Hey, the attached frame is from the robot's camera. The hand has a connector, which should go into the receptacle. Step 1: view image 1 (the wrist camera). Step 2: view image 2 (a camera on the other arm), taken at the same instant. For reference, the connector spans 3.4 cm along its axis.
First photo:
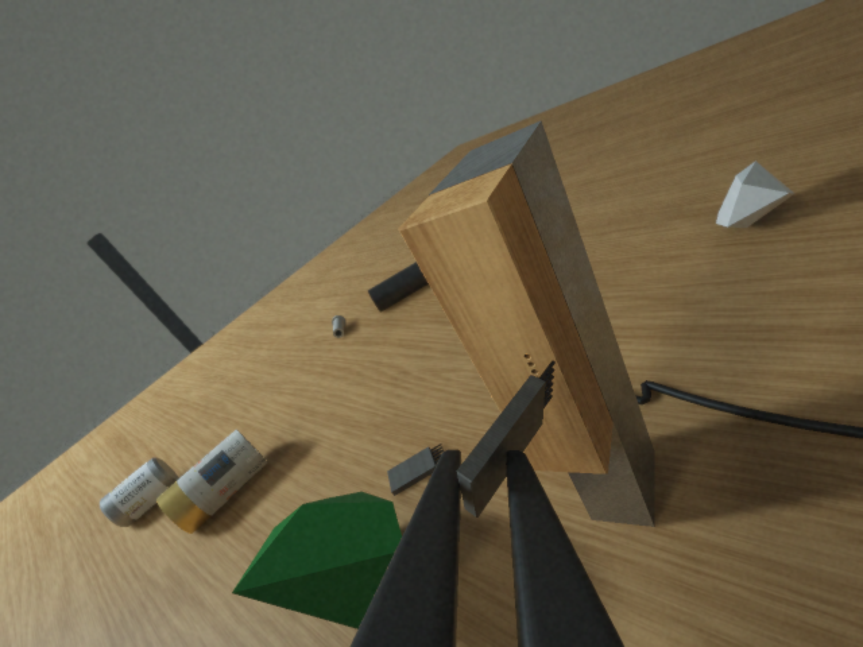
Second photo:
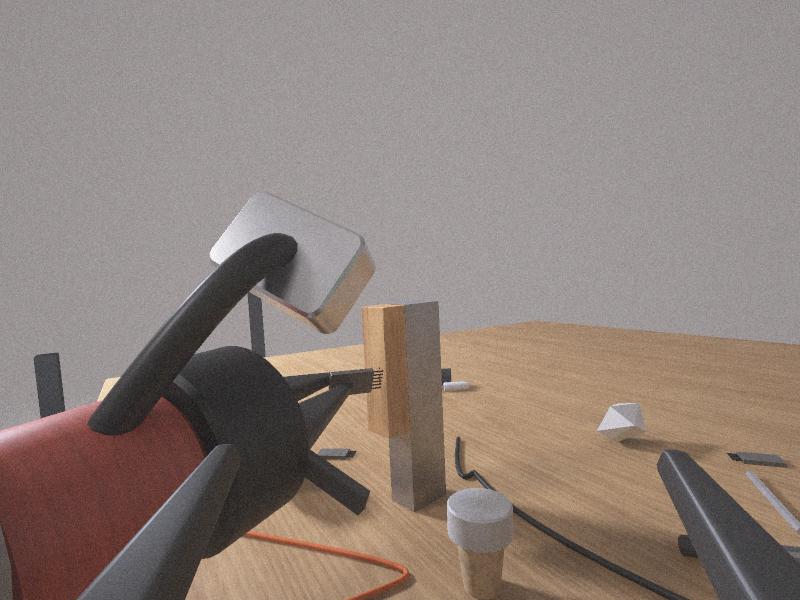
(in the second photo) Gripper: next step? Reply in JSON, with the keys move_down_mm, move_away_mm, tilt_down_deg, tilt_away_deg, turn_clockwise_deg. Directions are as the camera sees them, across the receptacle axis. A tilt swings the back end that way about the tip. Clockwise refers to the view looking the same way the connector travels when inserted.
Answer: {"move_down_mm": -1.2, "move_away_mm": 4.2, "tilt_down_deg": 8, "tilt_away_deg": -17, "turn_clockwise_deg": -23}

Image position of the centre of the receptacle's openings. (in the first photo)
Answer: (536, 375)

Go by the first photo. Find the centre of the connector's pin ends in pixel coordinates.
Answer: (552, 379)

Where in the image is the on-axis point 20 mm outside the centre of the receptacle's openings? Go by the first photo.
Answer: (517, 441)

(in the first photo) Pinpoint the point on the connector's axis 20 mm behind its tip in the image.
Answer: (506, 442)

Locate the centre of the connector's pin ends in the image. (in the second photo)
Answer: (381, 379)

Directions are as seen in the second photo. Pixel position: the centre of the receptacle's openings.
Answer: (379, 377)

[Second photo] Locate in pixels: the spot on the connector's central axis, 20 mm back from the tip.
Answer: (352, 382)

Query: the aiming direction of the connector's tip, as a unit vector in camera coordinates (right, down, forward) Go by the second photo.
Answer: [0.92, -0.04, 0.40]

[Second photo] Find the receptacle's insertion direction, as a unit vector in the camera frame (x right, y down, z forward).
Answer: [0.74, -0.09, 0.67]

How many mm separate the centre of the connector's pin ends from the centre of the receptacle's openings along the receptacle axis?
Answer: 1.8 mm

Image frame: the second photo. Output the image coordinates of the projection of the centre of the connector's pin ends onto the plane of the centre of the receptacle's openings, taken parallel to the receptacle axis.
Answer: (384, 378)

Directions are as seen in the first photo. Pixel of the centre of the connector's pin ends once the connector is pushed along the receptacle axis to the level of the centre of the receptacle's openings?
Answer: (553, 374)
